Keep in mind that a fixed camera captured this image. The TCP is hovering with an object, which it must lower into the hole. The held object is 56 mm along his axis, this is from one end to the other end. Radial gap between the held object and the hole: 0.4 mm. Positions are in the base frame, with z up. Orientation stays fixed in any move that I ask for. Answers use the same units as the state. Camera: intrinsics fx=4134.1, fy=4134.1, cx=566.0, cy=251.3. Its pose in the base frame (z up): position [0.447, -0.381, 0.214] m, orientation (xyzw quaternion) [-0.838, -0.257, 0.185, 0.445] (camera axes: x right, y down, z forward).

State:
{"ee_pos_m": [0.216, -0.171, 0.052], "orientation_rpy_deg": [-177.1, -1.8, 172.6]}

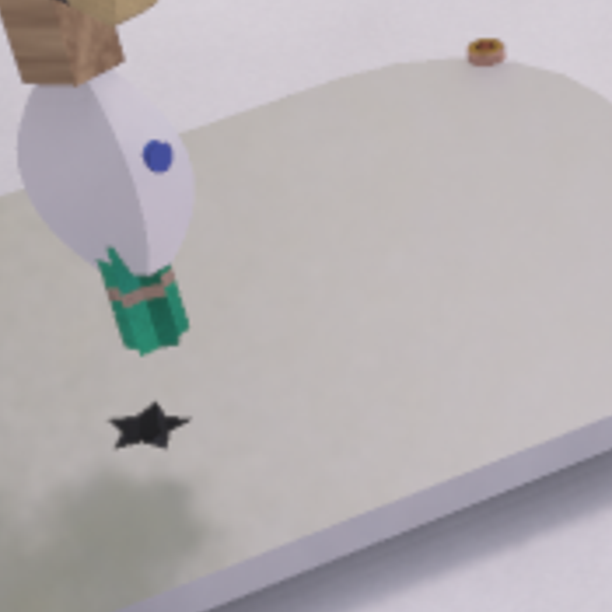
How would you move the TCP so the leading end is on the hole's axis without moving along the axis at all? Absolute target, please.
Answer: [0.211, -0.169, 0.052]
